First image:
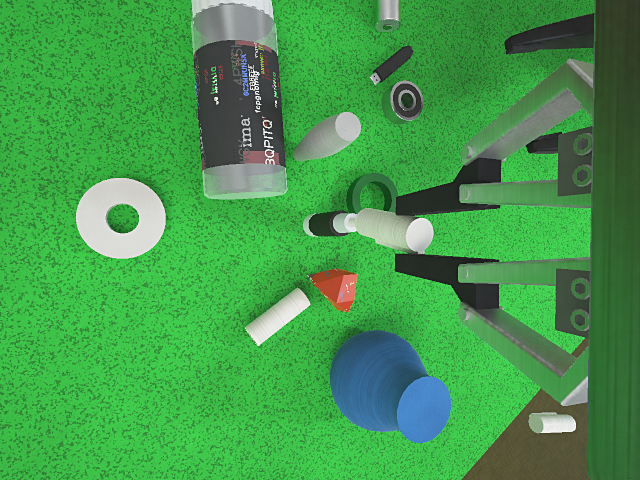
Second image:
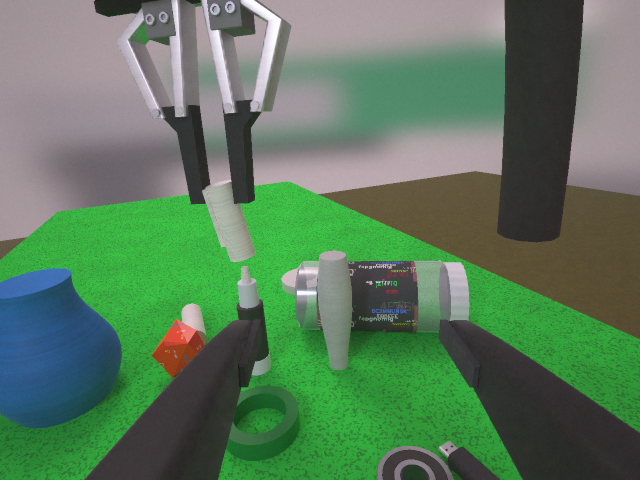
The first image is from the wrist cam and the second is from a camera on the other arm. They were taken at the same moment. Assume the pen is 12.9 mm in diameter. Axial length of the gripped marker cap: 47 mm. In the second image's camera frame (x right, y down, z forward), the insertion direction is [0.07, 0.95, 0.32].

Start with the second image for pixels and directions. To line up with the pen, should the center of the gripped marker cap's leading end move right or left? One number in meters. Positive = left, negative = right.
-0.0001

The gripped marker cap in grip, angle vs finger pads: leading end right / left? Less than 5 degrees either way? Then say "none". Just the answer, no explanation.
right

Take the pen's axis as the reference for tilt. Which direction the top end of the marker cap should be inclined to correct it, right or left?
It should be inclined to the right.

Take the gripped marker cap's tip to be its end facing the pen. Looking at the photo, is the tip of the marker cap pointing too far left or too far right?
It's pointing too far right.
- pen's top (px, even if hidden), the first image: (360, 222)
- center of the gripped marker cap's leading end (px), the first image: (366, 221)
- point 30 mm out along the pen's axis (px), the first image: (388, 220)
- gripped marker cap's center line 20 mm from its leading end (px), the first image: (386, 226)
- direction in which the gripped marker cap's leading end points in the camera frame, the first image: [-0.41, -0.17, 0.89]
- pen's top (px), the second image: (244, 267)
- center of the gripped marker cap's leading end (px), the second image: (243, 256)
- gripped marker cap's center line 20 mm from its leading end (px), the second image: (233, 226)
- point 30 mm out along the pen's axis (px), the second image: (238, 221)
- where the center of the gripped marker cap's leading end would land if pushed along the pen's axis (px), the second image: (244, 267)
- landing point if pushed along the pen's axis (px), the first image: (360, 222)
